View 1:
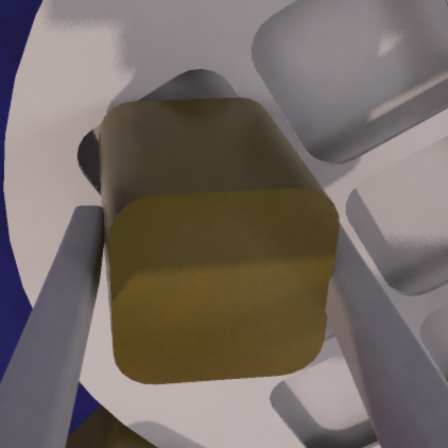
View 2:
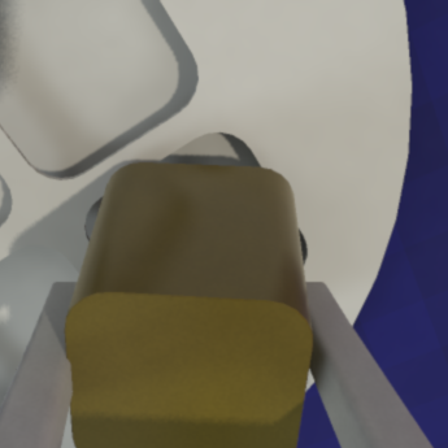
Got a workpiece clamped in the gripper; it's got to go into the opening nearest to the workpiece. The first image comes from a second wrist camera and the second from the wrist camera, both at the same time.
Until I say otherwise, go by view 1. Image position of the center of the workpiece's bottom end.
(184,180)

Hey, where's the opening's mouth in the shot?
(182,169)

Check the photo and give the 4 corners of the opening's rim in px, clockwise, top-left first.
(62,148), (211,54), (298,190), (158,266)

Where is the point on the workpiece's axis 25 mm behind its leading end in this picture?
(200,227)

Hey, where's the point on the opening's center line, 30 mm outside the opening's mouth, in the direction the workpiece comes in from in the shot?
(187,233)

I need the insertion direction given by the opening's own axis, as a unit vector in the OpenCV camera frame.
[-0.01, -0.54, 0.84]

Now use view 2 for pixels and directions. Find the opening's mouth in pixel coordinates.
(197,241)

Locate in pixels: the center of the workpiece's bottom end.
(196,248)

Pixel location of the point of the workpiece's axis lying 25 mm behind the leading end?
(191,309)

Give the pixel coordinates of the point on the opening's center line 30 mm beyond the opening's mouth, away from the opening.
(205,306)

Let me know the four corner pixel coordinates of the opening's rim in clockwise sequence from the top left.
(69,217), (230,116), (321,264), (168,346)

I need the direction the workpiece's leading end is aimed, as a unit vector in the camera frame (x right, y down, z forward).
[0.10, -0.57, 0.81]

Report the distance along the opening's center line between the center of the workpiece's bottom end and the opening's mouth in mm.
4.7 mm

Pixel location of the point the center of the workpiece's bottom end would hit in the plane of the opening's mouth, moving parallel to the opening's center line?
(195,239)

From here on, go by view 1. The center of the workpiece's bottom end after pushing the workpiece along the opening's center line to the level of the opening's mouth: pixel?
(184,171)

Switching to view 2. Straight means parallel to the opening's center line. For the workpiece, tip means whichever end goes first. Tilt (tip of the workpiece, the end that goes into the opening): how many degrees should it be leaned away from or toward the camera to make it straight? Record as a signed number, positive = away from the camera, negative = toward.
3°

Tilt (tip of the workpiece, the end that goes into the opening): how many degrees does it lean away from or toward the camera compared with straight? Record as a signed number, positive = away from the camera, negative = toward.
-3°

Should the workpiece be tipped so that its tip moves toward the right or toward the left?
Its tip should move toward the left.

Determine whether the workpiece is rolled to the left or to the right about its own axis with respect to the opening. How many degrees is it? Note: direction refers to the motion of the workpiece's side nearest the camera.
34° right

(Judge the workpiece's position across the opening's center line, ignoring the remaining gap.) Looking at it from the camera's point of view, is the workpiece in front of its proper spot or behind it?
front

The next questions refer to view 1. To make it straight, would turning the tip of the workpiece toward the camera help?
Yes
